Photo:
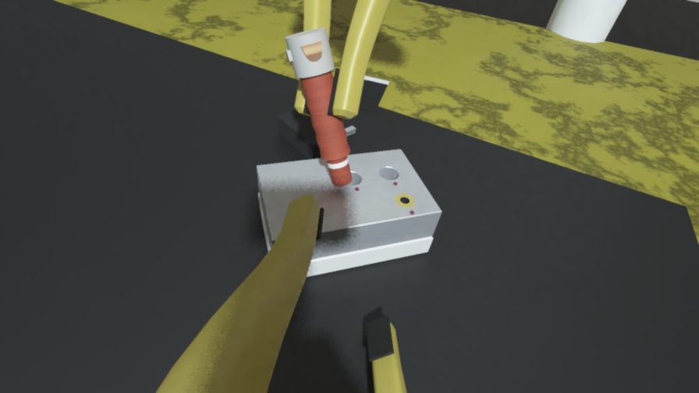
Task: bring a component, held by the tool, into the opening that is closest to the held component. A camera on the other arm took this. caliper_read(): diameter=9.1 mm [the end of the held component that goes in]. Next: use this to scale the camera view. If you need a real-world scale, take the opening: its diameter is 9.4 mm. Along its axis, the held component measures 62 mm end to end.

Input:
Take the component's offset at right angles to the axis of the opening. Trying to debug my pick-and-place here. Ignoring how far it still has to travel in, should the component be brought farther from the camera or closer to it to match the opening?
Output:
Farther

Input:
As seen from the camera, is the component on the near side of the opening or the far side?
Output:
near

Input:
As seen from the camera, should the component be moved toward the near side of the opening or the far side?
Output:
far

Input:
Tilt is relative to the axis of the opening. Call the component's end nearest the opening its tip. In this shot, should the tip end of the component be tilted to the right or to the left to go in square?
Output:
It should be tilted to the left.

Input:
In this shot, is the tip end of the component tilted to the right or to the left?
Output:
It's tilted to the right.

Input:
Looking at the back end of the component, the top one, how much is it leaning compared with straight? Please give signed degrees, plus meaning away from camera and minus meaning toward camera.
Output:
+12.7°

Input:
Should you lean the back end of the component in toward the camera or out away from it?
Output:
toward

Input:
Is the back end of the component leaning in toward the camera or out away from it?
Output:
away

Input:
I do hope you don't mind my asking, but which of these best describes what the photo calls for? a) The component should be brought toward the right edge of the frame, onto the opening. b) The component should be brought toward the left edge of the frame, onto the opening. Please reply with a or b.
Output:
a

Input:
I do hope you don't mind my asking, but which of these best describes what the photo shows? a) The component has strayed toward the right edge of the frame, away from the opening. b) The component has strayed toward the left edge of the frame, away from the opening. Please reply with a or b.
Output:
b

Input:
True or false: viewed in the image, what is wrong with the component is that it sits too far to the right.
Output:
False
